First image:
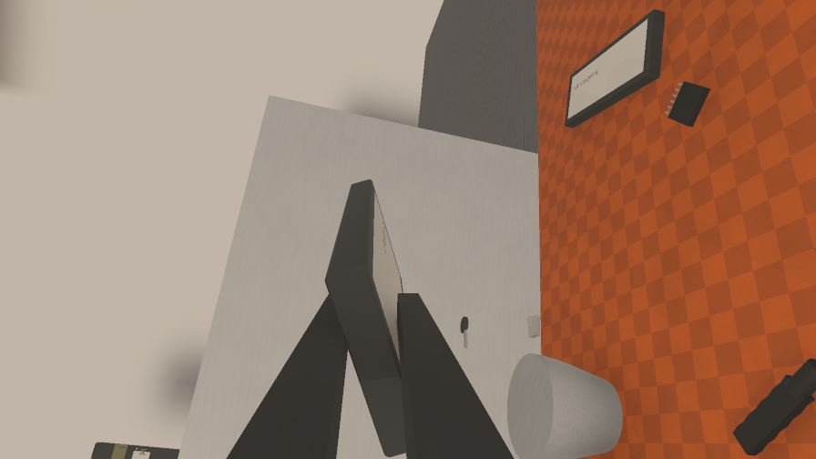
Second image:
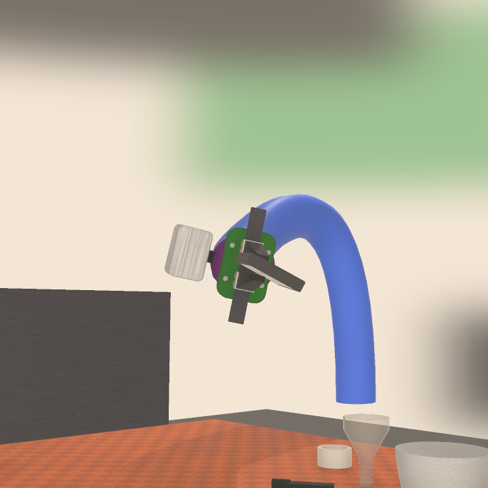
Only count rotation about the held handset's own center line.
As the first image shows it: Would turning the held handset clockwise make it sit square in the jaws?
yes
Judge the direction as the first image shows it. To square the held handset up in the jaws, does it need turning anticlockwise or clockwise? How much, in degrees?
clockwise, 17°
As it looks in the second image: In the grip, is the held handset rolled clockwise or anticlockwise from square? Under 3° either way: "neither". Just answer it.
clockwise
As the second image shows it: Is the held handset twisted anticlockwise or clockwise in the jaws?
clockwise
